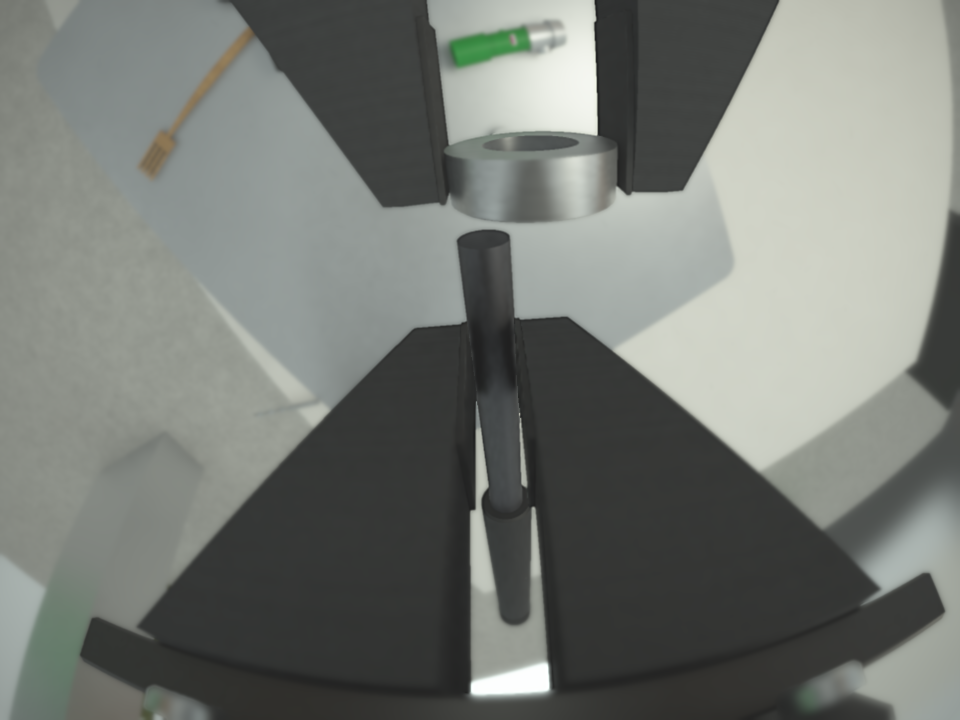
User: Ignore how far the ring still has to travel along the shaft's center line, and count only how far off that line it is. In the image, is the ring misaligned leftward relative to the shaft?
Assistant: No

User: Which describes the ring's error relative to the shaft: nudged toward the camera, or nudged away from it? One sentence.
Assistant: It's nudged away from the camera.
